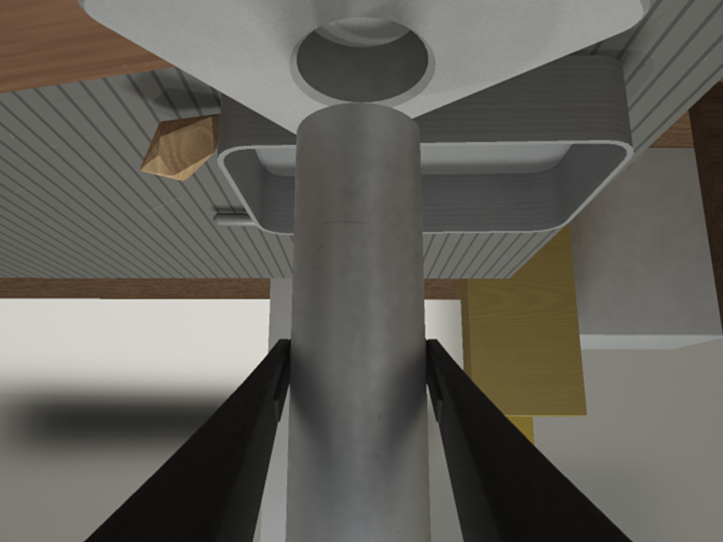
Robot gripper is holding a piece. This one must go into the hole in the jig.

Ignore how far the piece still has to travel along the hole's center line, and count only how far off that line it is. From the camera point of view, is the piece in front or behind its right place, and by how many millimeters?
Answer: Behind, 0.8 mm

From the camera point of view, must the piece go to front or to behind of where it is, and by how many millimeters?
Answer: To front, 0.8 mm

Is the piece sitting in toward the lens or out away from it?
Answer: out

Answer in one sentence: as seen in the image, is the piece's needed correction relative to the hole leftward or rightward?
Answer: Its needed correction is rightward.

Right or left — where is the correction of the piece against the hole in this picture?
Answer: Right

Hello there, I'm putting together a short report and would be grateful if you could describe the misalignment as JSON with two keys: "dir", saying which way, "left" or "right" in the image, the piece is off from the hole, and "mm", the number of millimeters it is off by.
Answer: {"dir": "left", "mm": 1.2}
